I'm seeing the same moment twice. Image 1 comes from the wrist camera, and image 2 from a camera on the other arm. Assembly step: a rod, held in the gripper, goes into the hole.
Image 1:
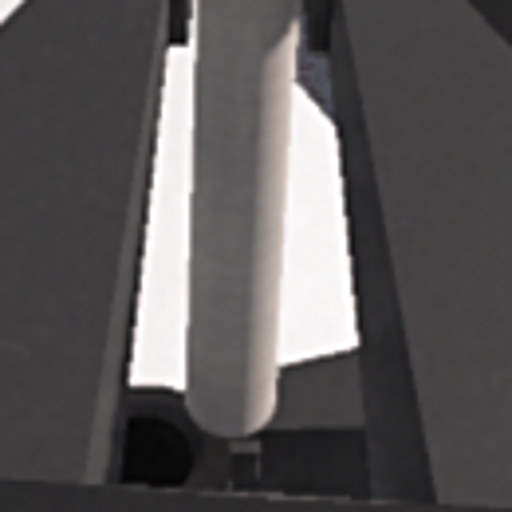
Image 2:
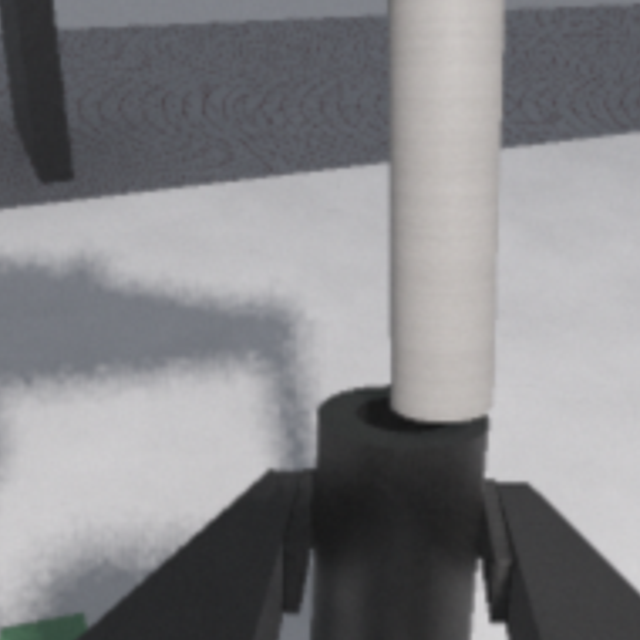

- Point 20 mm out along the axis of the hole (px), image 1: (148, 313)
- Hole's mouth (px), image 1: (145, 457)
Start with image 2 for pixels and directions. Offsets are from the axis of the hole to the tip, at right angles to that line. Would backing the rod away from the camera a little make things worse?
No
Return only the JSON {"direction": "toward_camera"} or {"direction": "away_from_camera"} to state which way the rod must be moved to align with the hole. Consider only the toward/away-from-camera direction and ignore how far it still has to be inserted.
{"direction": "away_from_camera"}
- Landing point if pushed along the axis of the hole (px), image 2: (438, 449)
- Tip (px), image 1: (229, 393)
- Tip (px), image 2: (441, 402)
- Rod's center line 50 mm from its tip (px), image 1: (246, 28)
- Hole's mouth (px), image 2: (403, 414)
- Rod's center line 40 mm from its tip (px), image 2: (445, 7)
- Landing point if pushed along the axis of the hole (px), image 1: (228, 431)
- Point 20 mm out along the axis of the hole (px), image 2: (412, 248)
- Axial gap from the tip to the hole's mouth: 5 mm
